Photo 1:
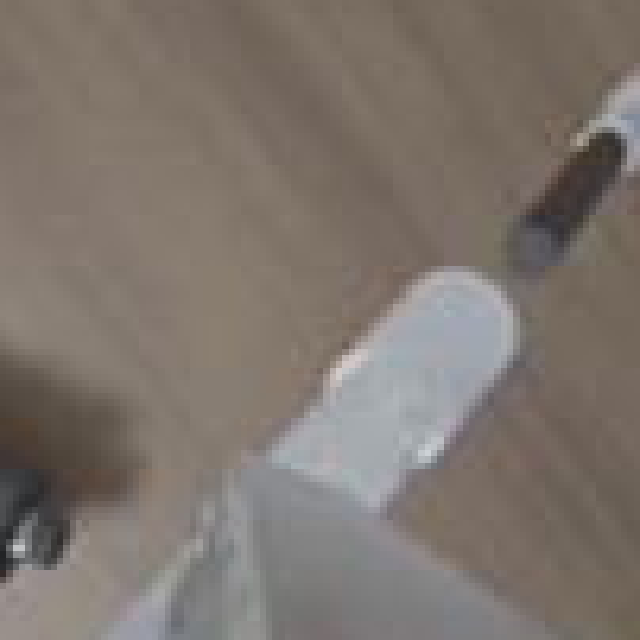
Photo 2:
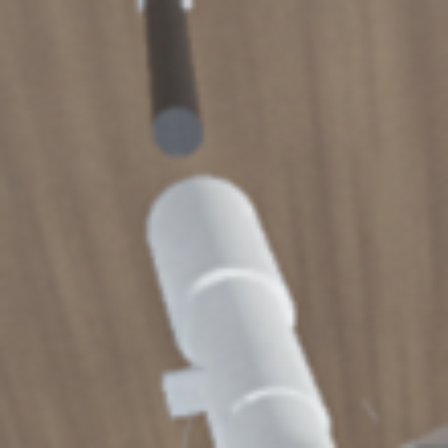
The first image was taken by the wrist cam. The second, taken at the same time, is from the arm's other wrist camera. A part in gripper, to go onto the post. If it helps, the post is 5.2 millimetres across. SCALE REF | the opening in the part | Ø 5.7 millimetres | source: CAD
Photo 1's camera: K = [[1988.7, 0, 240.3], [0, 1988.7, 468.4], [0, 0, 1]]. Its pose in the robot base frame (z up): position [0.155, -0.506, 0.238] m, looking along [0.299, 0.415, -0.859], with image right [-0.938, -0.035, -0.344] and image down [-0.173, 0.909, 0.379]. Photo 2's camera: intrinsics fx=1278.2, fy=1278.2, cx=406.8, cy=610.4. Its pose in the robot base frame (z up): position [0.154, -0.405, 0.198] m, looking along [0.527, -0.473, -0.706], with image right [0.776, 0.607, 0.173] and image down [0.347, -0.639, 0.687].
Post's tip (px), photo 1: (528, 254)
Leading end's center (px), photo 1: (460, 324)
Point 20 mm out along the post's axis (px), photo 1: (474, 324)
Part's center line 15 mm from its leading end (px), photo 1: (396, 397)
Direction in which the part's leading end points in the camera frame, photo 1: [0.41, -0.43, 0.81]
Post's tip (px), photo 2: (178, 133)
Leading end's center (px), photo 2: (201, 227)
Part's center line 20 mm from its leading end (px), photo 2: (239, 339)
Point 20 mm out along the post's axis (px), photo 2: (188, 225)
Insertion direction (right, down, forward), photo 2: [-0.17, -0.69, 0.71]
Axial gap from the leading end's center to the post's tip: 20 mm
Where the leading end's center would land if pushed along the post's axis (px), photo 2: (190, 137)
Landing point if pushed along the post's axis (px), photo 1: (514, 255)
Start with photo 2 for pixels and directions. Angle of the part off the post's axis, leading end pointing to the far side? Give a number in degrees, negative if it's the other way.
0.8
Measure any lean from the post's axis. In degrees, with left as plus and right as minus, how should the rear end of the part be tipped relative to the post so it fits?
+5.5°
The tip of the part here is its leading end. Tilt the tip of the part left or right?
Right
